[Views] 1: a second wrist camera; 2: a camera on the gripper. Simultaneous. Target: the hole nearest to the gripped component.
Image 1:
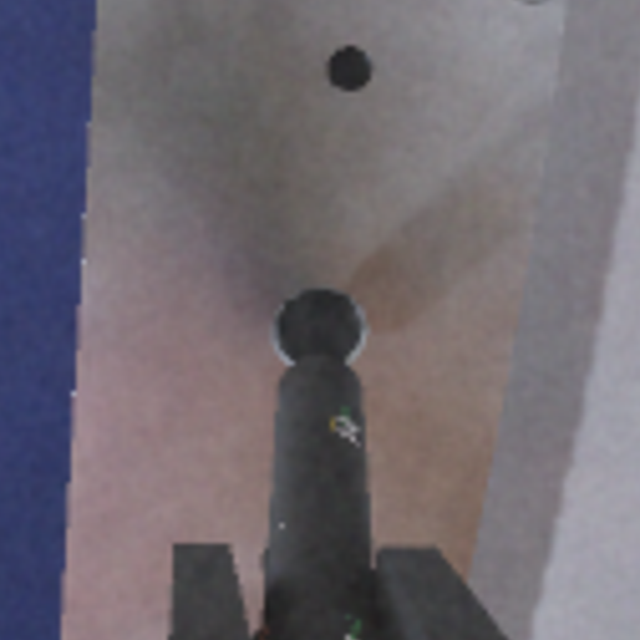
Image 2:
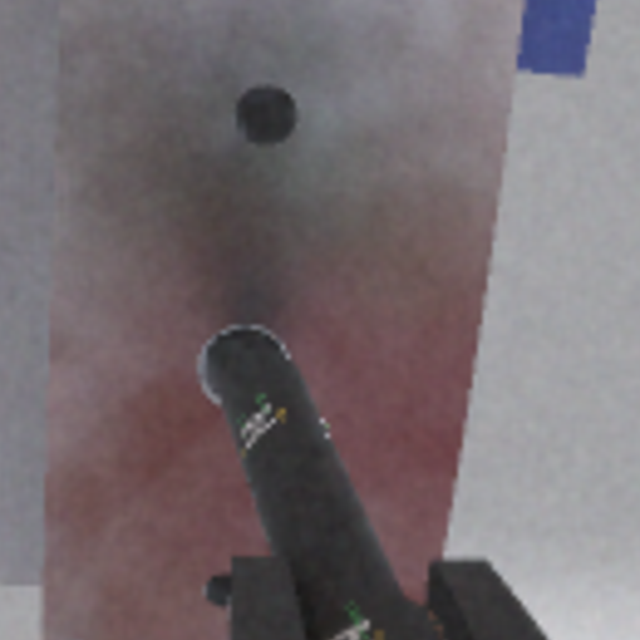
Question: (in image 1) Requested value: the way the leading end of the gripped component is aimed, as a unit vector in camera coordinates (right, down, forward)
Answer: [0.16, -0.44, 0.89]

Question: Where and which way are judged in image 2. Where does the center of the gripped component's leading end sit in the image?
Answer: (259, 385)

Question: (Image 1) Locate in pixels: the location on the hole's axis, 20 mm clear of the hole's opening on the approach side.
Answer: (338, 393)

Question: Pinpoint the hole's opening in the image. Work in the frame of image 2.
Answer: (244, 369)

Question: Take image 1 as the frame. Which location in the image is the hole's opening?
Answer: (319, 331)

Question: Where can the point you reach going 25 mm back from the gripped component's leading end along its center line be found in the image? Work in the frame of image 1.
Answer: (320, 483)

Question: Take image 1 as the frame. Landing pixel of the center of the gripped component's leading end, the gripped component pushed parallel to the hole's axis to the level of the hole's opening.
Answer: (308, 353)

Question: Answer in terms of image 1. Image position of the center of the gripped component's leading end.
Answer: (319, 394)

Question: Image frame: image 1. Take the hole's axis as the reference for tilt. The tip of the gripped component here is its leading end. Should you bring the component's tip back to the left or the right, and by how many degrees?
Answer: The left, 6°

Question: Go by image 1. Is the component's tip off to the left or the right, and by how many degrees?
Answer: The right, 6°

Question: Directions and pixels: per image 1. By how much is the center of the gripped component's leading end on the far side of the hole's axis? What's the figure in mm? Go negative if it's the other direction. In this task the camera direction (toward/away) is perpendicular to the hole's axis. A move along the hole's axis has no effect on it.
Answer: 2.7

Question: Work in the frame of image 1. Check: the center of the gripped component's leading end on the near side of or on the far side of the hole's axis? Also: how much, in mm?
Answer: Far side, 2.7 mm

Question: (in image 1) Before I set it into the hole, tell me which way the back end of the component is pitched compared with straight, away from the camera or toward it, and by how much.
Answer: Toward the camera by 3°

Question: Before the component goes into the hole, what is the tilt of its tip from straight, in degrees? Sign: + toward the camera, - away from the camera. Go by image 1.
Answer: -3°

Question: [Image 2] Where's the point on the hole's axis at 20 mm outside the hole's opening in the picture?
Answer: (250, 430)

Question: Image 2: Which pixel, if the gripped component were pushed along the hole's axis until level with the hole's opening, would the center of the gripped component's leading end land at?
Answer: (255, 347)

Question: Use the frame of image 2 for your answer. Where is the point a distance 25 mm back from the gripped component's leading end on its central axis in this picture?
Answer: (295, 473)

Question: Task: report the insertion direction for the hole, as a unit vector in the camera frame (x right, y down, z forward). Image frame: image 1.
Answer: [0.04, -0.45, 0.89]
